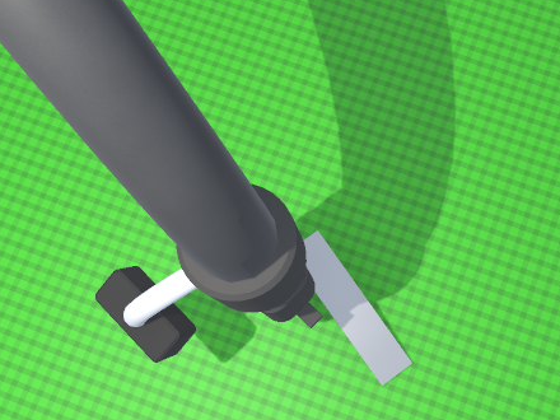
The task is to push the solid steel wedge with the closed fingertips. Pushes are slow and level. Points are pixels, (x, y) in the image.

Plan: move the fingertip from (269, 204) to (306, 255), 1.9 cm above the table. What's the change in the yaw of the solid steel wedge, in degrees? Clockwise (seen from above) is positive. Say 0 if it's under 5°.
0

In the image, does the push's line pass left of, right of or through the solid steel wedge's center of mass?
Through it

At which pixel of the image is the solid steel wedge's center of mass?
(337, 291)

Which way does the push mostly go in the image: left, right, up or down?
down
